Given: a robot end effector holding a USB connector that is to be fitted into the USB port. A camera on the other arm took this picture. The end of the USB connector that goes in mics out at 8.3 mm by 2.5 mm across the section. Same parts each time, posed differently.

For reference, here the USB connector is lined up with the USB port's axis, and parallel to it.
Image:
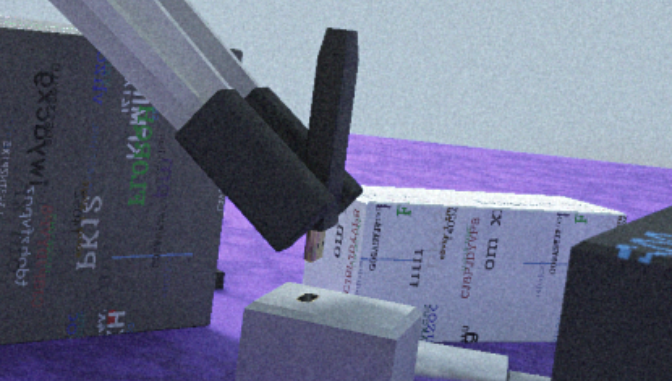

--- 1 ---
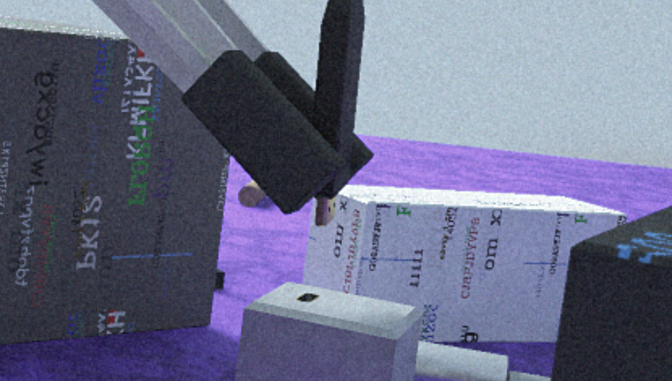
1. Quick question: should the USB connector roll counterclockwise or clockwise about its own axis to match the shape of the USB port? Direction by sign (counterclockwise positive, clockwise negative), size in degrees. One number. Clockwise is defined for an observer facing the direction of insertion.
0
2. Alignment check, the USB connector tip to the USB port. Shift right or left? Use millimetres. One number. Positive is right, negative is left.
-1.4
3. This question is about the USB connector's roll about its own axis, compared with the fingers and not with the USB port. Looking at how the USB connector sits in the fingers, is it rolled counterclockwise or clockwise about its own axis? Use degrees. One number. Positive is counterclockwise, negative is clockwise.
0
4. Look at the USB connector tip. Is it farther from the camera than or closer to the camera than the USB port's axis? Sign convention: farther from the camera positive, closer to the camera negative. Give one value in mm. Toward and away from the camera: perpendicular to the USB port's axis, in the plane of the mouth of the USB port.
0.2
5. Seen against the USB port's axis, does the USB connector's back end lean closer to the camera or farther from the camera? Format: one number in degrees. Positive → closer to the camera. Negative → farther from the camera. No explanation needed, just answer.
10
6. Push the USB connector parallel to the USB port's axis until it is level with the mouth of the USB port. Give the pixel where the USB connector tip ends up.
[314, 298]

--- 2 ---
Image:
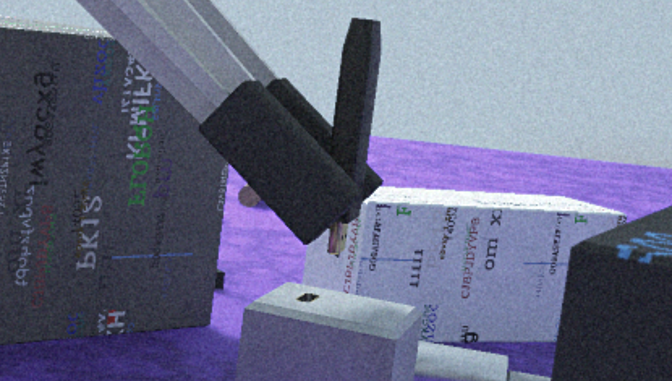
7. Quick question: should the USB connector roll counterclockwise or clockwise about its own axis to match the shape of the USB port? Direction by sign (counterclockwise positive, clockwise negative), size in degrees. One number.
-3
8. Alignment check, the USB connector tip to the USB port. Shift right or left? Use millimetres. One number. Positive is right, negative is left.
-4.5
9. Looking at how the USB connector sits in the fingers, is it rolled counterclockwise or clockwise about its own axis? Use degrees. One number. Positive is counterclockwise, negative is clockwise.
0
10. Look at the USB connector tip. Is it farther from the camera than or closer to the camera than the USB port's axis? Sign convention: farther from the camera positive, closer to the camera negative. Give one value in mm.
-1.4
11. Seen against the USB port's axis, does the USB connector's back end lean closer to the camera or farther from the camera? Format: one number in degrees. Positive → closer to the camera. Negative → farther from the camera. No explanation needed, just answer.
0
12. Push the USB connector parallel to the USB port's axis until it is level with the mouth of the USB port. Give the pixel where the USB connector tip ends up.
[329, 302]

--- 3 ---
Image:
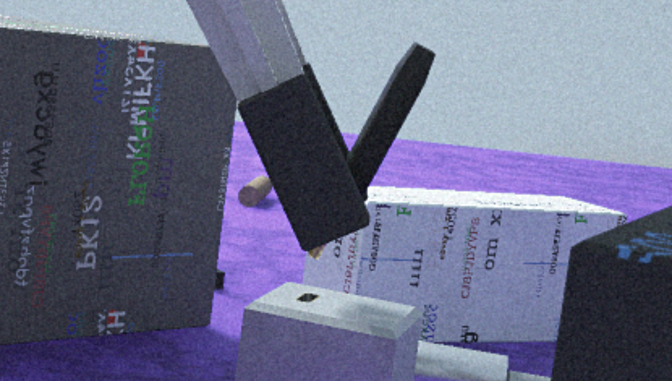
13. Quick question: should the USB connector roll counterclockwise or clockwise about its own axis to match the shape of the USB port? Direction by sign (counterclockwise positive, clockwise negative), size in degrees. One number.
-15
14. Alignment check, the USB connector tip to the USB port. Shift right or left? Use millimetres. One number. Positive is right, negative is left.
0.1
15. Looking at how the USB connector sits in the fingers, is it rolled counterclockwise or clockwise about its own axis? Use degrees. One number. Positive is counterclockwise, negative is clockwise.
0
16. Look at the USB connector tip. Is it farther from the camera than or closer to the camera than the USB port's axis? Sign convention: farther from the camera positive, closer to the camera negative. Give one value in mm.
-0.2
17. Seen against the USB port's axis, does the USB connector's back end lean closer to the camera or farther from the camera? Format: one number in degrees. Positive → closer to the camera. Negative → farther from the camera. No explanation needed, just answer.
3
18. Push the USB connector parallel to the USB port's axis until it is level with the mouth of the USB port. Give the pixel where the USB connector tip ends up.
[307, 298]

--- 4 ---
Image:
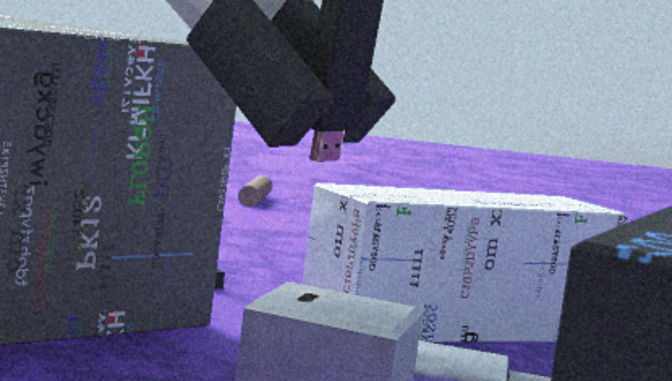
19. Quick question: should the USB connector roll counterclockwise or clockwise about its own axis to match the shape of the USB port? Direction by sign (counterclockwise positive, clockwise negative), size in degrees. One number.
27
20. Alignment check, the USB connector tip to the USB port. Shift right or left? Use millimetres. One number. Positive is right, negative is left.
0.2
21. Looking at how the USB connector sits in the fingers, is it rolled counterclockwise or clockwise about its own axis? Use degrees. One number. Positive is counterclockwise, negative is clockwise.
-7
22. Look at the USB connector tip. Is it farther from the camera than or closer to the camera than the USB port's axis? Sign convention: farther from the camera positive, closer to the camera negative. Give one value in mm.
3.1
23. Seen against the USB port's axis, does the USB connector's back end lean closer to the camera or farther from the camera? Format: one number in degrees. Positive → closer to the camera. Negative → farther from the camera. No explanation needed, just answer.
6
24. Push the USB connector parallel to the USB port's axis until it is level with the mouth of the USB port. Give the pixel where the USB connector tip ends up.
[307, 294]

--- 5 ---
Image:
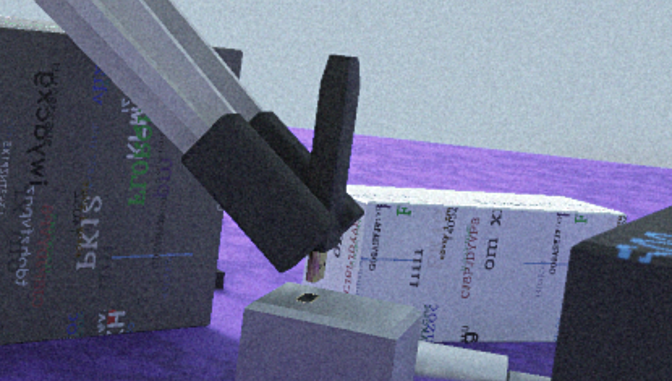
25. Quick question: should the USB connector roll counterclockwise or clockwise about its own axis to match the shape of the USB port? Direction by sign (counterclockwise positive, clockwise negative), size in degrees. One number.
0
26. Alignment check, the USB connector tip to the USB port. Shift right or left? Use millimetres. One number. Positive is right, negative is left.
-1.0
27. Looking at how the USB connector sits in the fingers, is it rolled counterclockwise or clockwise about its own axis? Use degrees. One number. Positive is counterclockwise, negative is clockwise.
0
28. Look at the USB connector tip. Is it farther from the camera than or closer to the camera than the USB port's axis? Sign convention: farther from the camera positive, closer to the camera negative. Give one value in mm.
6.0
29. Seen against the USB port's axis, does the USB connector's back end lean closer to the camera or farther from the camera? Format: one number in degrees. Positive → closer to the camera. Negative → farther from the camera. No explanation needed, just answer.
-1
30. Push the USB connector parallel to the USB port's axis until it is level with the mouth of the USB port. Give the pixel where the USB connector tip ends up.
[313, 292]

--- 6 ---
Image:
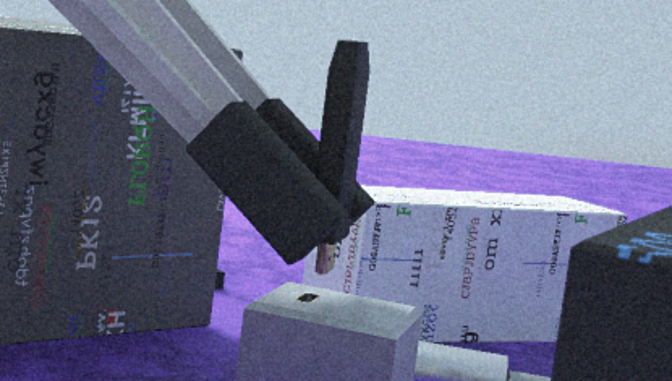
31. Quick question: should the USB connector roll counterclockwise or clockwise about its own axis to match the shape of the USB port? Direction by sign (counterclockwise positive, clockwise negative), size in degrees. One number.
0
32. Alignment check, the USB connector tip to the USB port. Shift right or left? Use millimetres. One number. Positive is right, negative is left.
-2.7
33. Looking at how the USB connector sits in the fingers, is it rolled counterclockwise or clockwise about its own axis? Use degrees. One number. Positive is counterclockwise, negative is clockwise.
0
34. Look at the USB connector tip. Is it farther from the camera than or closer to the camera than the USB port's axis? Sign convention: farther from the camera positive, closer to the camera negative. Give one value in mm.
-0.2
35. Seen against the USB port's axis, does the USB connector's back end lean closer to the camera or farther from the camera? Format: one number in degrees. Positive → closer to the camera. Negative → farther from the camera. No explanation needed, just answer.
1
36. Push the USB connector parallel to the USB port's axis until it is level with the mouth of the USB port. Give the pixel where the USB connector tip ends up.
[320, 299]

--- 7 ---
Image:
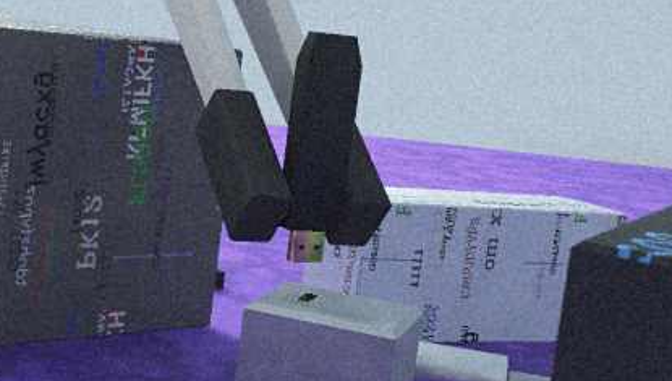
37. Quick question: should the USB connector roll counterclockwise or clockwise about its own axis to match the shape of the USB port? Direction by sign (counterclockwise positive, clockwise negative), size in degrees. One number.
43
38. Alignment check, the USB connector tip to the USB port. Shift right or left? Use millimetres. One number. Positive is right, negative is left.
1.7
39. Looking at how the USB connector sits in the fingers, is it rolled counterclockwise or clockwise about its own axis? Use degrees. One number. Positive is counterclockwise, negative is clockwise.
3
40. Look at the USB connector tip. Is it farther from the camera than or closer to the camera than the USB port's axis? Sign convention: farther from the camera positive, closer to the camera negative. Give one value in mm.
2.2
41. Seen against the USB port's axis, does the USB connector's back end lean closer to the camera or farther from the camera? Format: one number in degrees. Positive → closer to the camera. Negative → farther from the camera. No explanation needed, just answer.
0
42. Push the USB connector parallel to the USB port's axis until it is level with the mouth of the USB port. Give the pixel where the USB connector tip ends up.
[299, 294]
